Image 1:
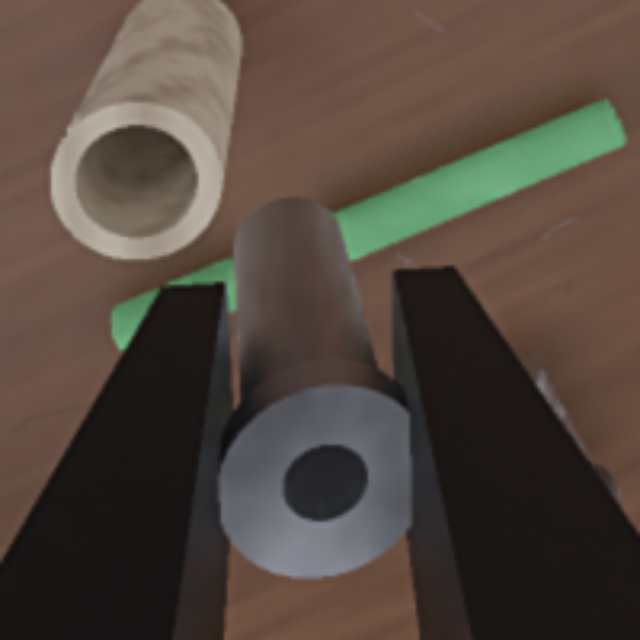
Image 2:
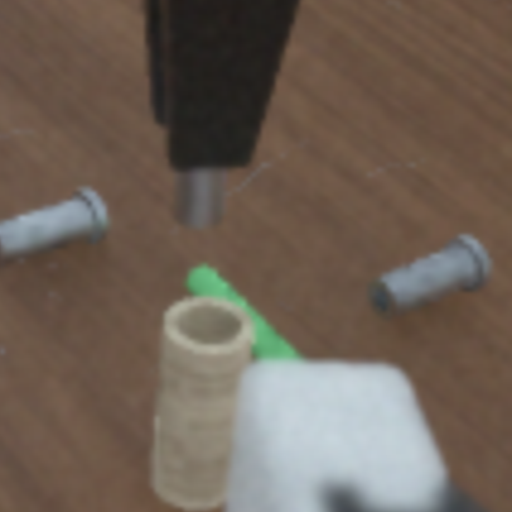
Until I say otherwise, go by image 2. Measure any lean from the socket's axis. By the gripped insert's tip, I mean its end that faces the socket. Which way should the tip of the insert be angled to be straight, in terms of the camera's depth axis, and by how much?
Away from the camera, 5°
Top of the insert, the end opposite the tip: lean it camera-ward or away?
Camera-ward
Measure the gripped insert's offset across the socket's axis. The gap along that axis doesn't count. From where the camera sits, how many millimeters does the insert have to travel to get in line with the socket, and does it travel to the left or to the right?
3.2 mm, to the right
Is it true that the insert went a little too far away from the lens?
Yes
